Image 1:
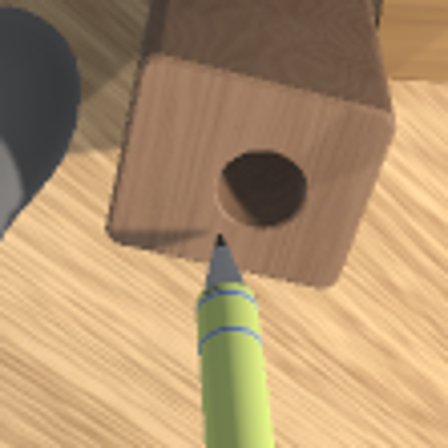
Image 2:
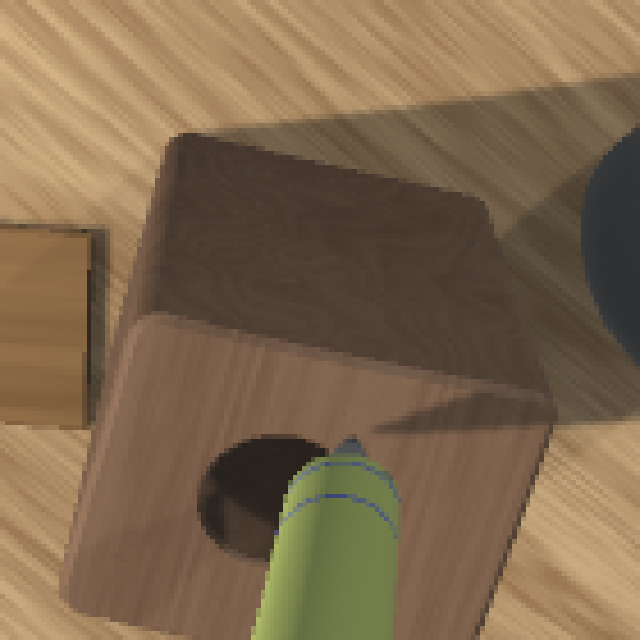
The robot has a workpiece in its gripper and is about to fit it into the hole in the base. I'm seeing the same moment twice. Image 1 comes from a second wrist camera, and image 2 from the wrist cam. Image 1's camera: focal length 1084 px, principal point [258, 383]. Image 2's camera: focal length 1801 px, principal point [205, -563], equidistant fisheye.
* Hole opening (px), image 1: [260, 191]
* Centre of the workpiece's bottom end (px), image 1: [219, 236]
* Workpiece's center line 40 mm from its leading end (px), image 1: [235, 405]
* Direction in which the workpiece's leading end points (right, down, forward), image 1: [-0.09, -0.74, 0.66]
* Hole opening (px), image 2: [278, 502]
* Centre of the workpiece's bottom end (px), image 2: [352, 441]
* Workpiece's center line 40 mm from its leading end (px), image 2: [328, 604]
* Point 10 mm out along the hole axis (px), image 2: [278, 550]
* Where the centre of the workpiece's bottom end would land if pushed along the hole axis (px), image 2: [351, 433]
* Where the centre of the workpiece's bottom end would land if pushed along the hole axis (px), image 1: [220, 230]
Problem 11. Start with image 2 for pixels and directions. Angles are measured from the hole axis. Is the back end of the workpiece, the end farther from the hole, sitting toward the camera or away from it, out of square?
Toward the camera
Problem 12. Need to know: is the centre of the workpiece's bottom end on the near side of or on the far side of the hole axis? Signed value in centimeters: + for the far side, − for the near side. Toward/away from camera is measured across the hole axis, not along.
-0.78
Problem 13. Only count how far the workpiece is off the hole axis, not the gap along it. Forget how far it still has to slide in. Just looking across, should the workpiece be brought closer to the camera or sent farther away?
farther away
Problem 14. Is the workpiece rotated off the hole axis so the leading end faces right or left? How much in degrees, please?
Right, 4.6°
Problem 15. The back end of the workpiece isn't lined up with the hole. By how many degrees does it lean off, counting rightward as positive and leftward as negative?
-4.6°
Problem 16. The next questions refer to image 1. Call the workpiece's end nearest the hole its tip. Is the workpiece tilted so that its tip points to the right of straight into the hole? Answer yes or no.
no
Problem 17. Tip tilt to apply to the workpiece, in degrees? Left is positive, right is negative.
-5.1°
